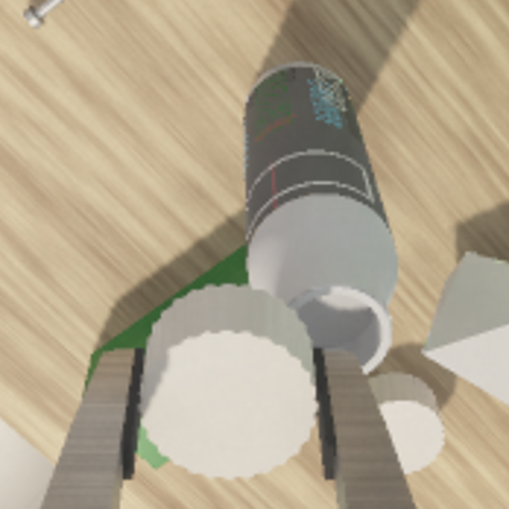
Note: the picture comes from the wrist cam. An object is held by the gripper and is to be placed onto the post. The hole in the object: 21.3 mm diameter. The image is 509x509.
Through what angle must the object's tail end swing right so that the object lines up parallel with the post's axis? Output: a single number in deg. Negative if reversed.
1

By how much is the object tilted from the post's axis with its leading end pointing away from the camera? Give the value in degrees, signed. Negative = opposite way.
1

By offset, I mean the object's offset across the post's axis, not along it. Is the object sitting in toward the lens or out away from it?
in

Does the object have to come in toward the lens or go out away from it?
out

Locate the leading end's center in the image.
[229, 355]

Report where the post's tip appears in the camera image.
[333, 335]

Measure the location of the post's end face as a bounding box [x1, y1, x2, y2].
[275, 285, 392, 384]

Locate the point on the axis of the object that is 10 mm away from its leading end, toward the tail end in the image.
[228, 394]

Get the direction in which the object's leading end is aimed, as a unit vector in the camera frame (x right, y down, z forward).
[0.01, -0.38, 0.93]

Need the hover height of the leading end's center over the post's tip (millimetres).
10.3

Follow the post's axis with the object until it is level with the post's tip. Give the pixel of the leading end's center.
[229, 319]

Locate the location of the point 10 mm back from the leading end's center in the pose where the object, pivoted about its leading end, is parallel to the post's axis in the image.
[229, 395]

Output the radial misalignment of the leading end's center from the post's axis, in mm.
17.7
